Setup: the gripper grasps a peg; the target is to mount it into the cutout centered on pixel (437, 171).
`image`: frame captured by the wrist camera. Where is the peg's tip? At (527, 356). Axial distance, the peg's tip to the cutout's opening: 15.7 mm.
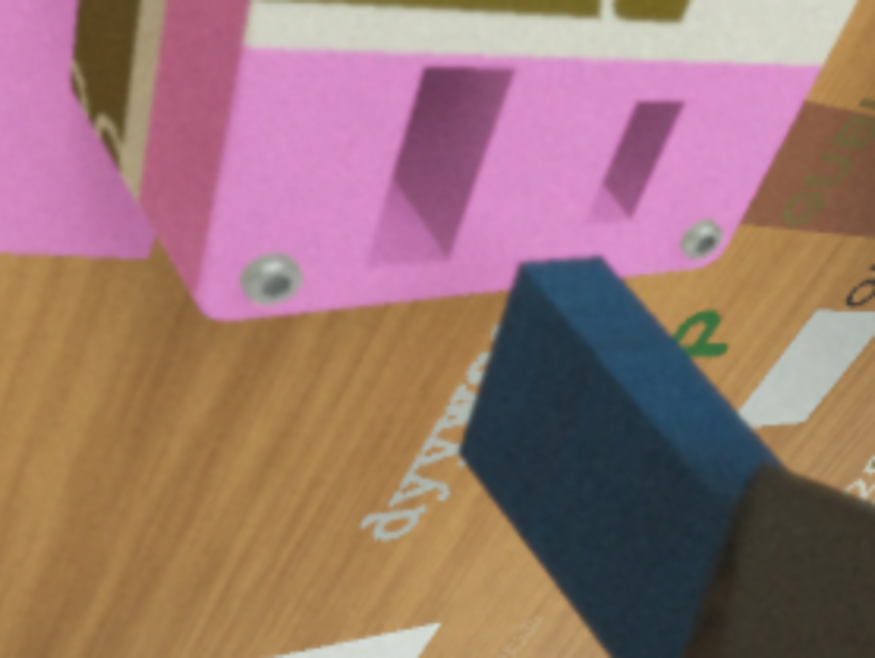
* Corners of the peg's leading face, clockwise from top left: (518, 261), (601, 254), (534, 438), (457, 453)
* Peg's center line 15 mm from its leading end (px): (619, 472)
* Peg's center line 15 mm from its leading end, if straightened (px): (614, 484)
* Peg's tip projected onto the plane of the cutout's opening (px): (442, 233)

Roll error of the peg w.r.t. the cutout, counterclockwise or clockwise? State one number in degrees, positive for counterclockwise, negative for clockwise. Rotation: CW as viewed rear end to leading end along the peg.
-1

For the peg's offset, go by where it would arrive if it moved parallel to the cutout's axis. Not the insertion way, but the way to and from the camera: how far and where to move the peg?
7.3 mm closer to the camera

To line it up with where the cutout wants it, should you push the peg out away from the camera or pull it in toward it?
Pull in

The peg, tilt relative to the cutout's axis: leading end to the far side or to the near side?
Far side

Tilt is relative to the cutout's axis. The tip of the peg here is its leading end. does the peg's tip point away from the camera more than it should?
yes

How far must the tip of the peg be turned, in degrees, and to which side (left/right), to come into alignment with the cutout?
4 degrees, right

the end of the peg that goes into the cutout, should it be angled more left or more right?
right
